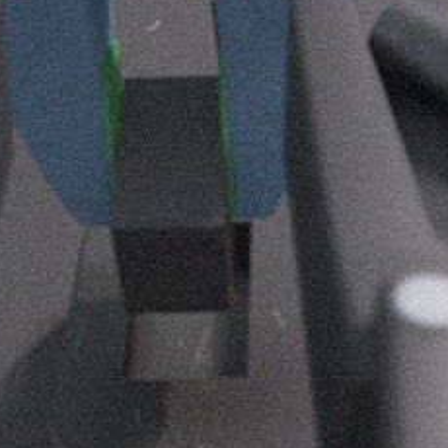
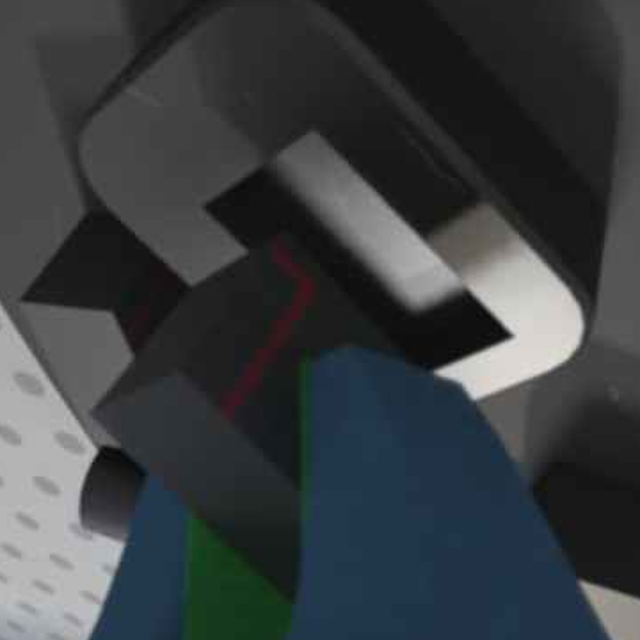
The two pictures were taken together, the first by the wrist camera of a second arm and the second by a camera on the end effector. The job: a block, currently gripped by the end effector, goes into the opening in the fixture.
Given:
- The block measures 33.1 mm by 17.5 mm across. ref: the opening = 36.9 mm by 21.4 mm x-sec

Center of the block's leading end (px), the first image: x=182, y=234
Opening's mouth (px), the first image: x=190, y=296
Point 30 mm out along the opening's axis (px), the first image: x=169, y=172
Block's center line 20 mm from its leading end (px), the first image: x=172, y=157
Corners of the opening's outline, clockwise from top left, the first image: x=140, y=225, x=252, y=220, x=247, y=377, x=121, y=380
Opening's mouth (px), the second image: x=358, y=273
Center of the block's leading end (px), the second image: x=334, y=362
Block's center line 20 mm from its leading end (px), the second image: x=256, y=491
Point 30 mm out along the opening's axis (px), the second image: x=276, y=463
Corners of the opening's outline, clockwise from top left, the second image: x=200, y=206, x=314, y=129, x=516, y=337, x=393, y=388
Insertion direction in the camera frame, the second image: [0.29, -0.54, 0.79]
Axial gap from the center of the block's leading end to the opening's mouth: 13.8 mm
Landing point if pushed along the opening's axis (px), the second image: x=367, y=282
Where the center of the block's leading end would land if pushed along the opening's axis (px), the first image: x=191, y=289
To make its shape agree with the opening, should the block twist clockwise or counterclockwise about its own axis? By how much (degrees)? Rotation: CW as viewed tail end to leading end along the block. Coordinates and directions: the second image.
Clockwise, 1°
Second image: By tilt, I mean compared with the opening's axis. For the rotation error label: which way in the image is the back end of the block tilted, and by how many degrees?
Left, 6°
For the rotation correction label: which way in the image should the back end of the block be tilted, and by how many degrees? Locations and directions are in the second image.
Right, 6°
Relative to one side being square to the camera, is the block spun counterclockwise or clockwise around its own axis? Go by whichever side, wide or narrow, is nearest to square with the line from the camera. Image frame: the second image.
Clockwise
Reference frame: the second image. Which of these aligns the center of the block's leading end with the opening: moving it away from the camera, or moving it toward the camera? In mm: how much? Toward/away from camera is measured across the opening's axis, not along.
Toward, 0.9 mm
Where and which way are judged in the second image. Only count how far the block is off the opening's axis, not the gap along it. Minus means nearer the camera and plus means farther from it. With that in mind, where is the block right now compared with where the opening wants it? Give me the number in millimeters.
+0.9 mm
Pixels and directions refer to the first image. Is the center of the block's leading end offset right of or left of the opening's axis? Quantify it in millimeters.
Right, 0.3 mm
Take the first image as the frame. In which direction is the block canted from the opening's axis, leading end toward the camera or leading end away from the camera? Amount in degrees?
Away, 6°
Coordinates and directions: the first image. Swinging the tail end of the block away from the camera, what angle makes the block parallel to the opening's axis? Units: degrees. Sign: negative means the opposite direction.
6
